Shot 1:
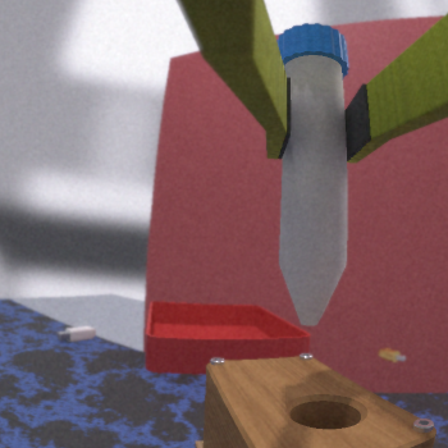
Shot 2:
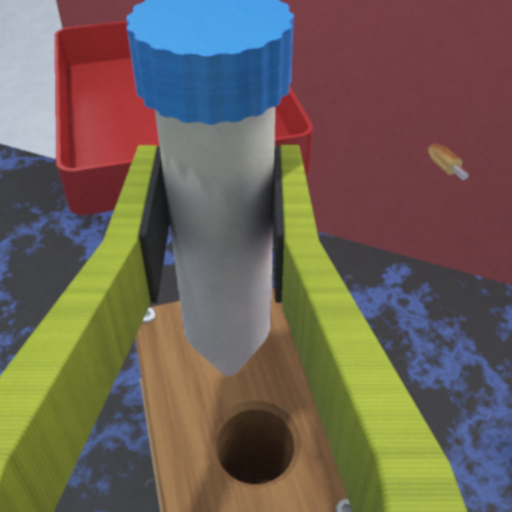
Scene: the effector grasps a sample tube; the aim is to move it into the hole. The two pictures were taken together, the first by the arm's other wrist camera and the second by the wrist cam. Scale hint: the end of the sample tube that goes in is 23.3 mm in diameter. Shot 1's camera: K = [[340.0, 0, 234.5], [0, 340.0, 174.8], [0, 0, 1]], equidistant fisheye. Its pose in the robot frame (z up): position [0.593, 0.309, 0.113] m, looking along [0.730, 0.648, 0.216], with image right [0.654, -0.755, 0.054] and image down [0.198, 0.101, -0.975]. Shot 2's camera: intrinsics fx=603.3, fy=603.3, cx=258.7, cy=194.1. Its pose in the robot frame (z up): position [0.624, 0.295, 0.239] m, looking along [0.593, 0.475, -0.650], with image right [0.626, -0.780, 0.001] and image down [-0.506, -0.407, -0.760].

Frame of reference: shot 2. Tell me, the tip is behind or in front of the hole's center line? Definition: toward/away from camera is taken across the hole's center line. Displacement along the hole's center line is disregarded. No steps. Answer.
Behind
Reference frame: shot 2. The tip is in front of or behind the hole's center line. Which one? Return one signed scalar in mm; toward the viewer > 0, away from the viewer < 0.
-7
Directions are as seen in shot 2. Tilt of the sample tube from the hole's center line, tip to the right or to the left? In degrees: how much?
0°
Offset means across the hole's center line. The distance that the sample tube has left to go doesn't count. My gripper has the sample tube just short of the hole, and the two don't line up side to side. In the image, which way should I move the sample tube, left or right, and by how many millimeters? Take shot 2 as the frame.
Right, 7 mm
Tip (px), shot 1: (309, 323)
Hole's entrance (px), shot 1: (326, 410)
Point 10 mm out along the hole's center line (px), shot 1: (329, 384)
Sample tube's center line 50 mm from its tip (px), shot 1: (314, 180)
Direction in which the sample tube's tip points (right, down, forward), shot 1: [-0.05, 0.97, -0.22]
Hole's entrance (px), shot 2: (255, 441)
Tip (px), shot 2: (229, 367)
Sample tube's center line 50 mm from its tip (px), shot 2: (222, 245)
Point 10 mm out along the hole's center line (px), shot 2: (255, 425)
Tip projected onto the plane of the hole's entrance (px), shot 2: (232, 421)
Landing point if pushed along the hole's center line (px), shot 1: (301, 402)
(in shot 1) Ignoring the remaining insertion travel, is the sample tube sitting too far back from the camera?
Yes.
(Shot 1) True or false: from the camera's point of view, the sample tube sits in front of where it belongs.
False
